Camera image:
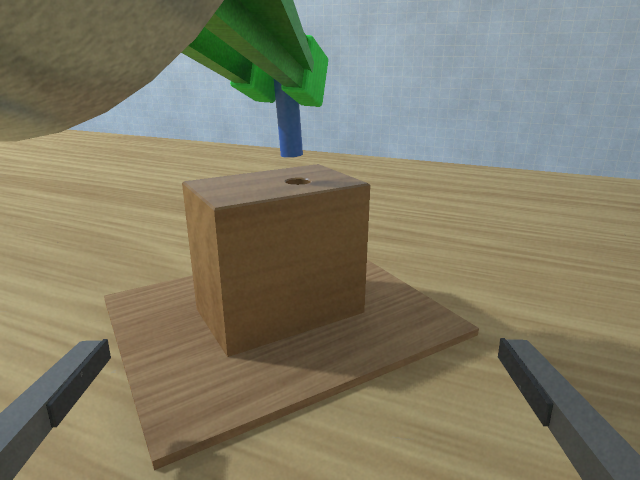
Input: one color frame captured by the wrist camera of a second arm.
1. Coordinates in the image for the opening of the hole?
[298, 181]
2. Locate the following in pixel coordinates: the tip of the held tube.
[291, 154]
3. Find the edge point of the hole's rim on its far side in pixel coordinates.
[298, 177]
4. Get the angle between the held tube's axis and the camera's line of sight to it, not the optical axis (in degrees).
77
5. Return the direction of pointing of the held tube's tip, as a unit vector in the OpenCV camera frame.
[0.06, 0.92, 0.40]
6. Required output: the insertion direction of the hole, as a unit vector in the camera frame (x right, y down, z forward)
[0.00, 0.92, 0.38]
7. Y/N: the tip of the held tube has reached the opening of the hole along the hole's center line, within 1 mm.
no
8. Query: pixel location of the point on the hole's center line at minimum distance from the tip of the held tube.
[297, 154]
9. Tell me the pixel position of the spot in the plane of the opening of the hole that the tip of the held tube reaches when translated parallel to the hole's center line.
[292, 181]
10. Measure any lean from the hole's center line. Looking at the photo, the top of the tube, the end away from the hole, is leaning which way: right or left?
left
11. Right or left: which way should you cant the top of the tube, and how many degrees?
Right, 4 degrees
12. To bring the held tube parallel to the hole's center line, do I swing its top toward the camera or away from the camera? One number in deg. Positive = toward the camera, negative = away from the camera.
-1
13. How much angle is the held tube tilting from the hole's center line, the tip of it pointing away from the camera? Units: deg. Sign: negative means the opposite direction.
1
